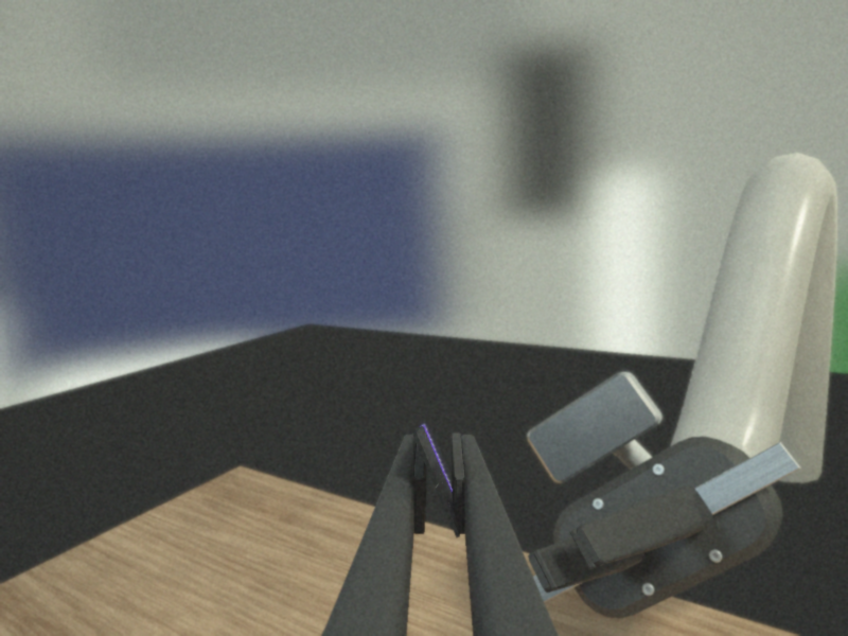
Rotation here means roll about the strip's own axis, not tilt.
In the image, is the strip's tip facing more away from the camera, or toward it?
away
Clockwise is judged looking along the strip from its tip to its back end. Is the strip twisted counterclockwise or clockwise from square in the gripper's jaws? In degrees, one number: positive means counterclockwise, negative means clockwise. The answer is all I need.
-23
